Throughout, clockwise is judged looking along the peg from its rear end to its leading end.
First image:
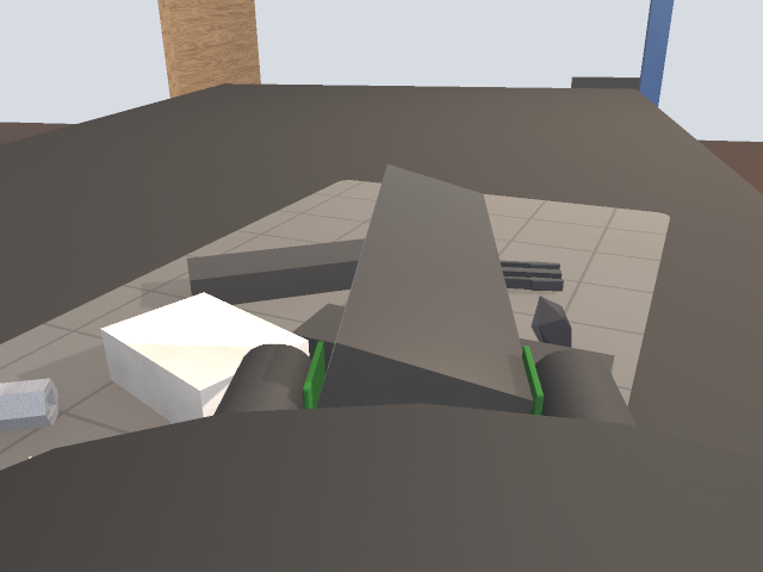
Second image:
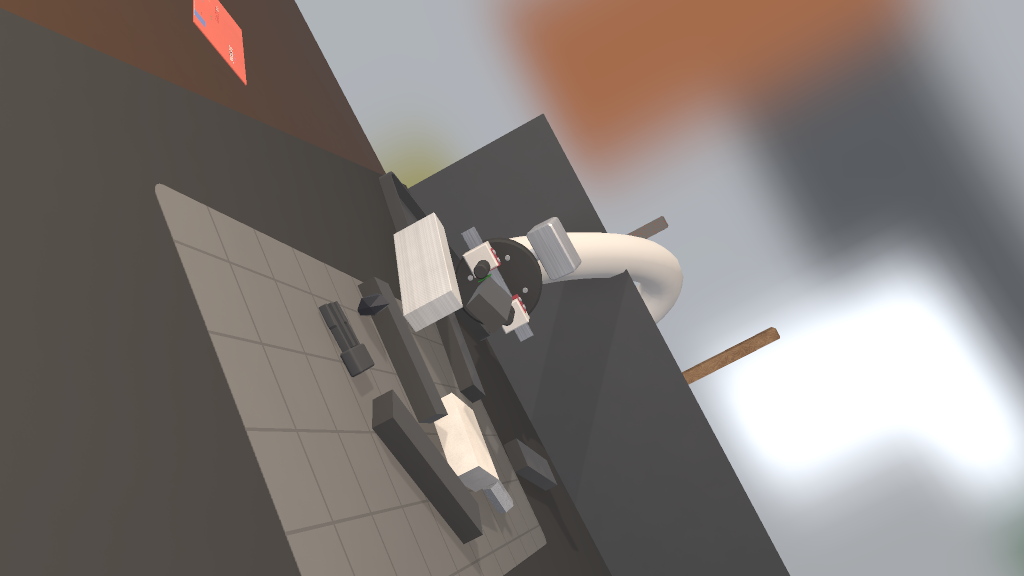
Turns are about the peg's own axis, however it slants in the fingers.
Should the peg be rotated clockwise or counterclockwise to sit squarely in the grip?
Counterclockwise
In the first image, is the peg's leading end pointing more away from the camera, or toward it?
Away
